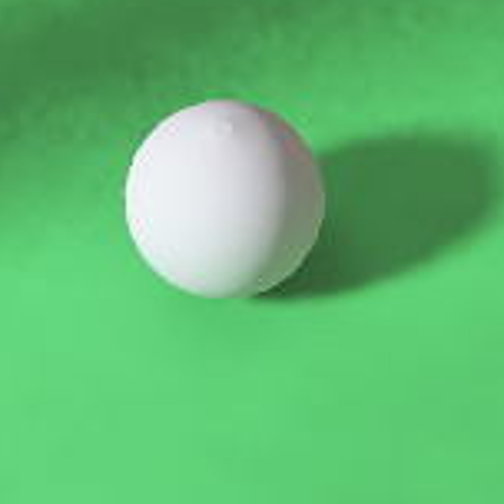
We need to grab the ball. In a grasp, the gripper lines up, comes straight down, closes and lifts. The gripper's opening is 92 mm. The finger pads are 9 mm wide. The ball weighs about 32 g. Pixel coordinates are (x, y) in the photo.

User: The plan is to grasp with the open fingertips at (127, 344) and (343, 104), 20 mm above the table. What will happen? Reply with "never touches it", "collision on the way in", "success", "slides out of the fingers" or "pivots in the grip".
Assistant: success
